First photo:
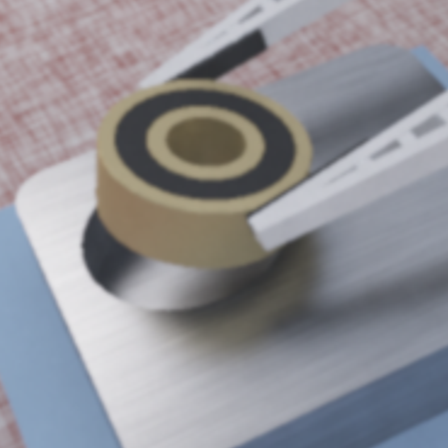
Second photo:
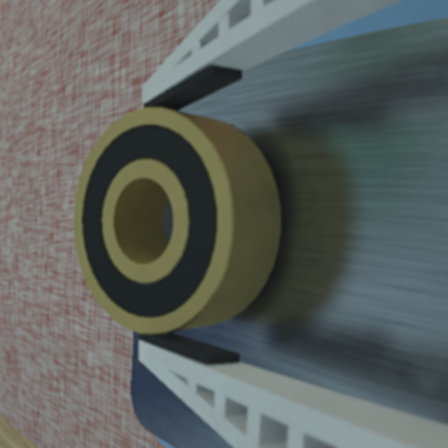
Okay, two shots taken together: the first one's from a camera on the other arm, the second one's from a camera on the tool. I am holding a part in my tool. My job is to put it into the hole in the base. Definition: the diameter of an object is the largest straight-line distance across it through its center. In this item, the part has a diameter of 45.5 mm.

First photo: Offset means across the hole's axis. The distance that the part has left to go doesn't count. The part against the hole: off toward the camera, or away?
away
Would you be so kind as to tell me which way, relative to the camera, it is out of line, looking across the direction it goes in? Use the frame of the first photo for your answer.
Away from the camera
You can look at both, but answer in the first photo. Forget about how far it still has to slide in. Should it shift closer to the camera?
Yes
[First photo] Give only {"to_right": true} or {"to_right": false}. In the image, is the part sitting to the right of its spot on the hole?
{"to_right": true}
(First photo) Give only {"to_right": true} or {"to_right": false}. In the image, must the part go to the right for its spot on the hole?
{"to_right": false}
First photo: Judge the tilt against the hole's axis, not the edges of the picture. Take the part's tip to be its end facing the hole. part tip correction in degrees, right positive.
14
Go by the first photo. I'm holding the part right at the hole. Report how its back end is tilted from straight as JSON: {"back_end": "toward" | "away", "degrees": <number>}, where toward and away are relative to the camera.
{"back_end": "away", "degrees": 2}
